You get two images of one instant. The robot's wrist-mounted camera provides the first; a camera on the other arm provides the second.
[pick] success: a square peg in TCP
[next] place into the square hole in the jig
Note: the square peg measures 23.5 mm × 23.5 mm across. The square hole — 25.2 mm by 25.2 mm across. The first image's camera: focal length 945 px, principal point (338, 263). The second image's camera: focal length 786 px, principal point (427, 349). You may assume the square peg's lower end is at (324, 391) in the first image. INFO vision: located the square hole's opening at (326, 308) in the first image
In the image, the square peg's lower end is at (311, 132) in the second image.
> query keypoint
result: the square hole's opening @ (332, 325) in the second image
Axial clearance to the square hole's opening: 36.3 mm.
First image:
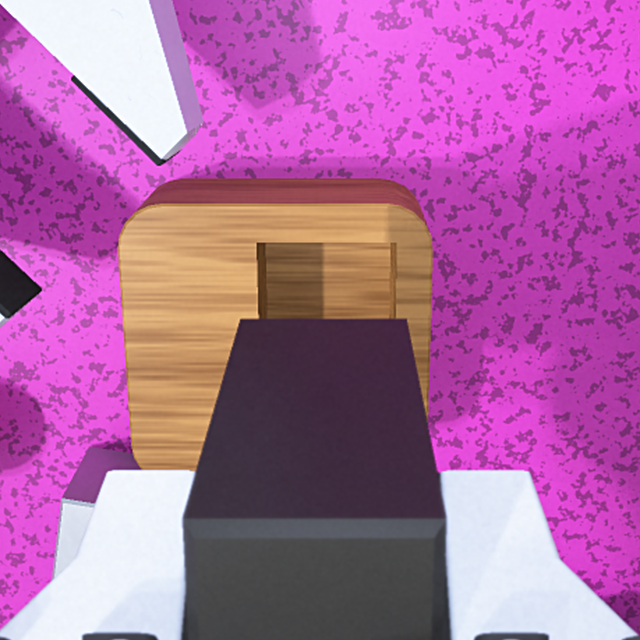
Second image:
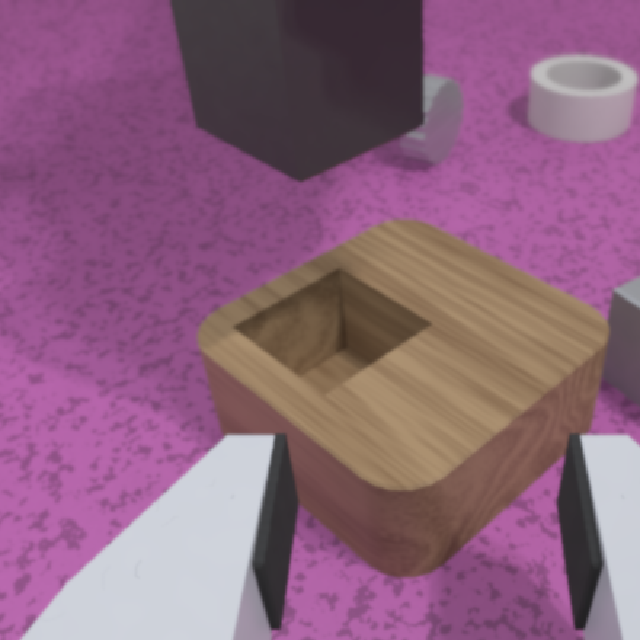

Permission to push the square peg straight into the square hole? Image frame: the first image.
Yes. It's lined up and straight, so guide it straight in.
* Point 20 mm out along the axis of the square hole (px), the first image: (325, 349)
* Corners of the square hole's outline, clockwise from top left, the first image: (256, 242), (397, 242), (394, 372), (259, 372)
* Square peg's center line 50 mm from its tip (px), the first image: (316, 609)
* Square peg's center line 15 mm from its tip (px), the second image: (299, 28)
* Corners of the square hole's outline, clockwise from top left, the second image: (231, 326), (339, 267), (433, 323), (324, 395)
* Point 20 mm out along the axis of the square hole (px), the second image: (321, 228)
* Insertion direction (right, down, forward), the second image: [0.01, 0.76, 0.65]
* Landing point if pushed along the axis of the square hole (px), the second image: (332, 325)
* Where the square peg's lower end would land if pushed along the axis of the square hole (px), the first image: (327, 308)
